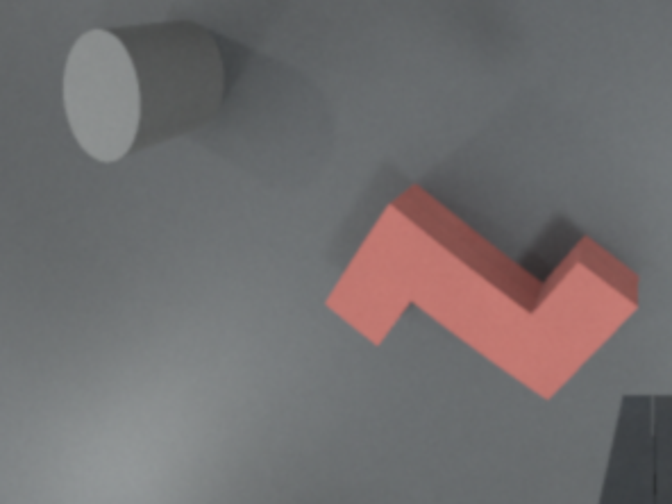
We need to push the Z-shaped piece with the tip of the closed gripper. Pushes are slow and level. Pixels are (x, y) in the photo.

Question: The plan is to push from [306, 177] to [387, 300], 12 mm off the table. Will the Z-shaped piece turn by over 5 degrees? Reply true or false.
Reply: true
